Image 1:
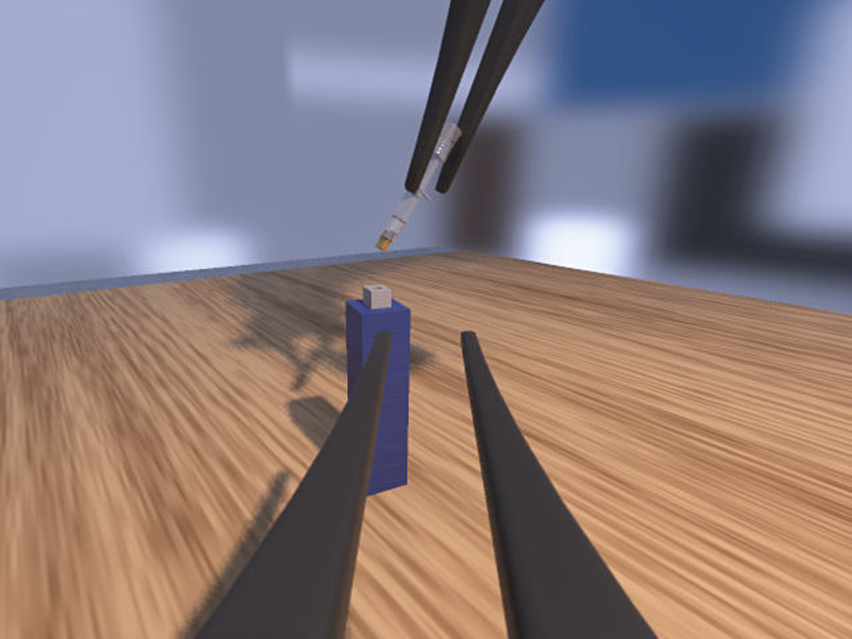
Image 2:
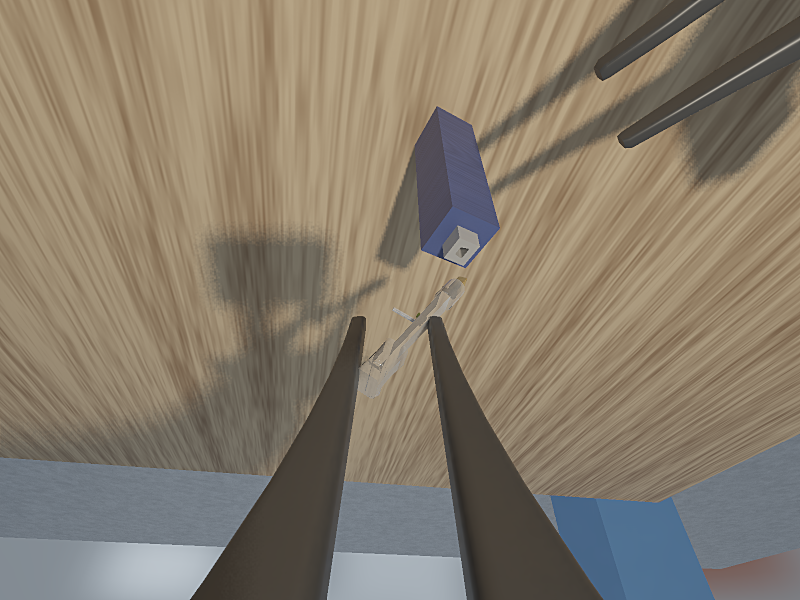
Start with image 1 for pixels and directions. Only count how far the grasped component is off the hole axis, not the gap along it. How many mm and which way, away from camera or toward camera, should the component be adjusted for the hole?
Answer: 1.1 mm toward the camera.

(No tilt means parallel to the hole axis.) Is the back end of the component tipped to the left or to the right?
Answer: right

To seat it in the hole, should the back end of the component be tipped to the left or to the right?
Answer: left

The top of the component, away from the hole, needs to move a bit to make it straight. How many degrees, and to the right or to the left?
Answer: 31° to the left

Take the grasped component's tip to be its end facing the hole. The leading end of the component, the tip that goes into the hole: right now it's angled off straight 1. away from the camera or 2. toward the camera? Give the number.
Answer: 2

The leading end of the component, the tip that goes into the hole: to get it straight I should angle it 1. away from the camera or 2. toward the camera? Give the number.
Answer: 1

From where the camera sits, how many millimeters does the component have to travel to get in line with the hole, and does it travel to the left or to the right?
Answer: 1.5 mm, to the left
